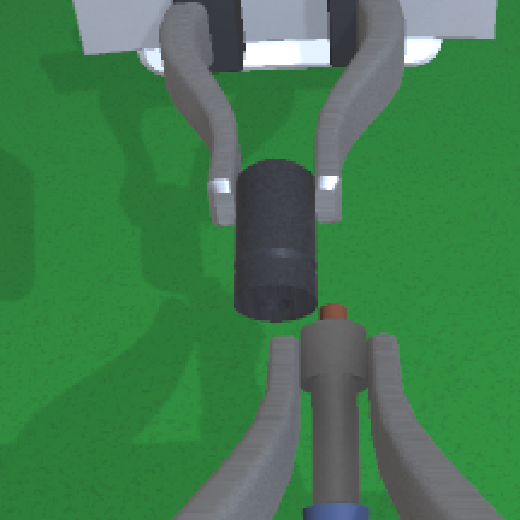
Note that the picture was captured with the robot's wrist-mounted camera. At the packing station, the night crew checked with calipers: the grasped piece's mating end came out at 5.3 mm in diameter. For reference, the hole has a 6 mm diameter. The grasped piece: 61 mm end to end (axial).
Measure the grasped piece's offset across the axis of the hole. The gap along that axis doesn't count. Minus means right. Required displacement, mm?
11.0 mm

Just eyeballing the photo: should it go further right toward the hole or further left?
It should go further left.

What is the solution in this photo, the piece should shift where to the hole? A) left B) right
A
